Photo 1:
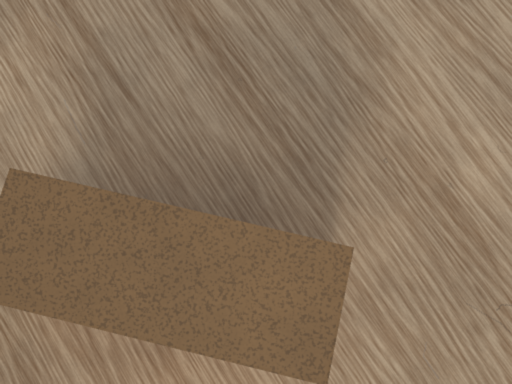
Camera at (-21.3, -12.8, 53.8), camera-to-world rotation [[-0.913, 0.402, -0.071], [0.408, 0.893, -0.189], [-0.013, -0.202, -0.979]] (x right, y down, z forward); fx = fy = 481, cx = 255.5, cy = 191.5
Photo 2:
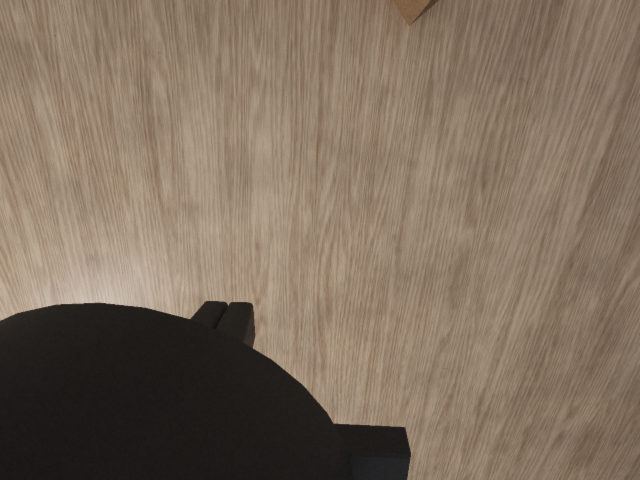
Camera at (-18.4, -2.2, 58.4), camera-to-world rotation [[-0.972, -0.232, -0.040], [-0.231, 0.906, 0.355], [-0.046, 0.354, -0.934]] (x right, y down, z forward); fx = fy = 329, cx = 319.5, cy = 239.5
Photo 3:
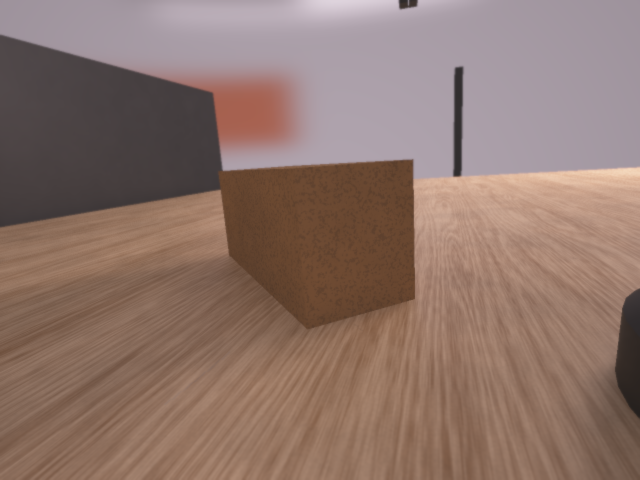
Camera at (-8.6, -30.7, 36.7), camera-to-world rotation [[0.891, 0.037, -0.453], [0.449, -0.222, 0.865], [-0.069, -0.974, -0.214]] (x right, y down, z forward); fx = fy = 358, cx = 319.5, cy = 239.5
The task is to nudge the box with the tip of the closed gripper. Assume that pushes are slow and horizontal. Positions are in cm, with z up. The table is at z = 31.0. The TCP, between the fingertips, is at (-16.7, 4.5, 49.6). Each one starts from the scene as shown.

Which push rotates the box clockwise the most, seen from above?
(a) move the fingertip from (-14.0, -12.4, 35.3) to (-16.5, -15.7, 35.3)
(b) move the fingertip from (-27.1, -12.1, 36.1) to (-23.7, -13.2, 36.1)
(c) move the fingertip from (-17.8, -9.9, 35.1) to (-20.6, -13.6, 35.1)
(a)
